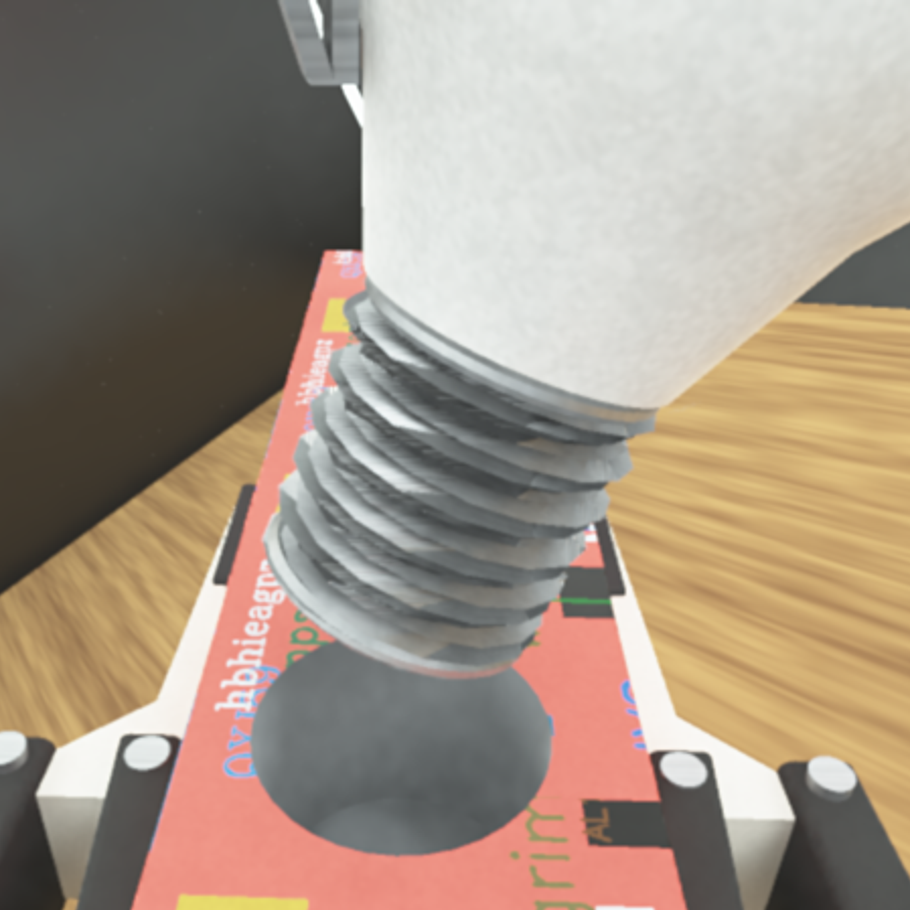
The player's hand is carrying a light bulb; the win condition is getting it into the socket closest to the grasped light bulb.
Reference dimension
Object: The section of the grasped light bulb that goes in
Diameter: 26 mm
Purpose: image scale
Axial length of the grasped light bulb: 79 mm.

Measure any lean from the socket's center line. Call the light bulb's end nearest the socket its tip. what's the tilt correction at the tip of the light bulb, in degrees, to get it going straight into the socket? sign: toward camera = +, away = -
-6°
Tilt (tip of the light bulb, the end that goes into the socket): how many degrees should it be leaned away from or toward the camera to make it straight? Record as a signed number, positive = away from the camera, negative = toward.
6°
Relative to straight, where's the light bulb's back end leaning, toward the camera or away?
It's leaning away from the camera.
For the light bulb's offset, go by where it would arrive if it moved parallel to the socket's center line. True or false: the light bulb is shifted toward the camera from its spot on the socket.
False
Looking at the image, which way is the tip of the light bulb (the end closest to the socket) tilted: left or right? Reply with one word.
left
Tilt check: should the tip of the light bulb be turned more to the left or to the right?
right
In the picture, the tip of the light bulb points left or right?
left
